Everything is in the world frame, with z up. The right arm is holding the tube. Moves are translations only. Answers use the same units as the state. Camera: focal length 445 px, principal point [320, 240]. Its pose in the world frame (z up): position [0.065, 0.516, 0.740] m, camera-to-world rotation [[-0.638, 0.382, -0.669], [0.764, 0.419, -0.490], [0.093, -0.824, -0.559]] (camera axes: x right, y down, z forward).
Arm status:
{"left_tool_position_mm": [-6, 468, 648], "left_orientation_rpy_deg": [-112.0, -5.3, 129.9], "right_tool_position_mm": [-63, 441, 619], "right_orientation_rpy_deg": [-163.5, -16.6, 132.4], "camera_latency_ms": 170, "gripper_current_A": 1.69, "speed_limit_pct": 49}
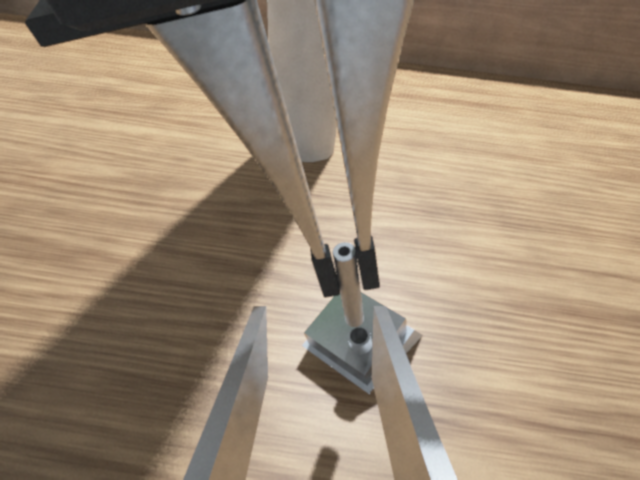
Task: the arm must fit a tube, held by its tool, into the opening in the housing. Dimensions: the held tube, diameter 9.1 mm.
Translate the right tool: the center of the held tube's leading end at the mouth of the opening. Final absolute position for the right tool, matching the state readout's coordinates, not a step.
[-71, 441, 602]
